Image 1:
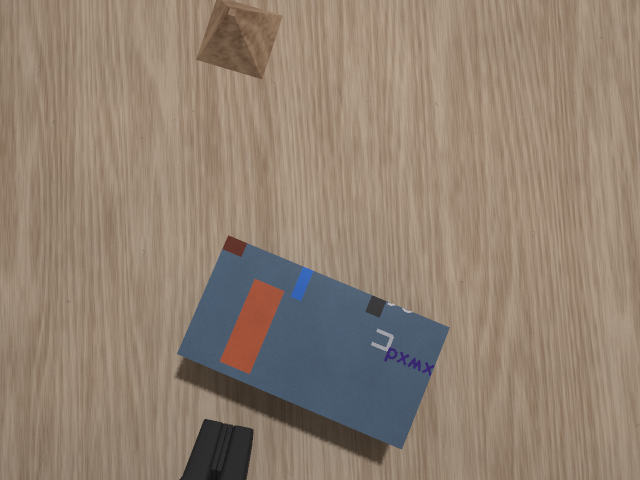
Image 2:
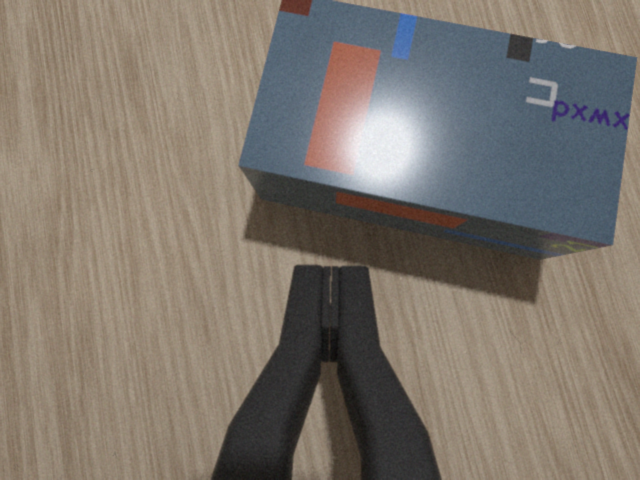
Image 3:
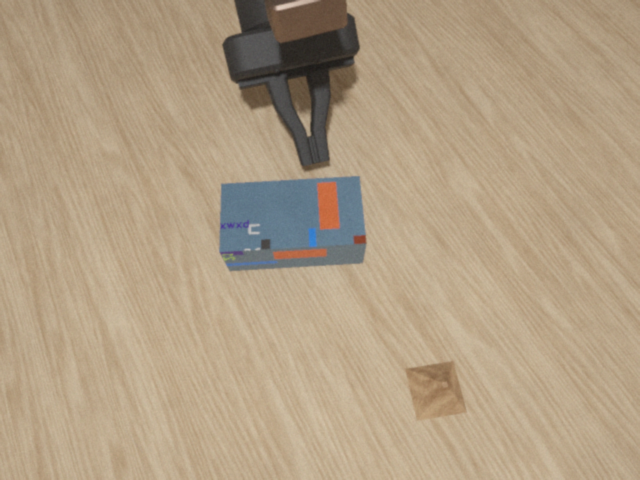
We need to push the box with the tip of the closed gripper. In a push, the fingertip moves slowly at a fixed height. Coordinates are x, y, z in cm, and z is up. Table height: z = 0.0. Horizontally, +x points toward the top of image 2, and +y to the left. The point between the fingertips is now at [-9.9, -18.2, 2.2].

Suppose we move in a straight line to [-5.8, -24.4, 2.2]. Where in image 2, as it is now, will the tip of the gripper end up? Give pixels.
[507, 168]

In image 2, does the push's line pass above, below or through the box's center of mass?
Below it

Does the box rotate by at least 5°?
Yes.

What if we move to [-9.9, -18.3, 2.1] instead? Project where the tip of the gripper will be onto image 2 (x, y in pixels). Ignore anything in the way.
[334, 285]
